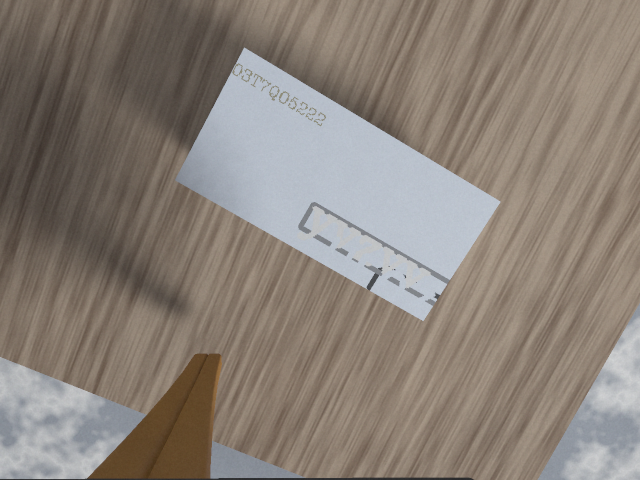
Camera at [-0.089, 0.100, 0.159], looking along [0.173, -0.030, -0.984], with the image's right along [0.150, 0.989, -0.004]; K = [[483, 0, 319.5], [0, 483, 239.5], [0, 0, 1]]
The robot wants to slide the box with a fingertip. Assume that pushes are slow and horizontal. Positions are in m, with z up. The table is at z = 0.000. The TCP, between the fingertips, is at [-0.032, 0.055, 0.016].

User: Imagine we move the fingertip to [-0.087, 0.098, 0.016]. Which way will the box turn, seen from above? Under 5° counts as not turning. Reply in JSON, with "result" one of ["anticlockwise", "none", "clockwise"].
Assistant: {"result": "clockwise"}
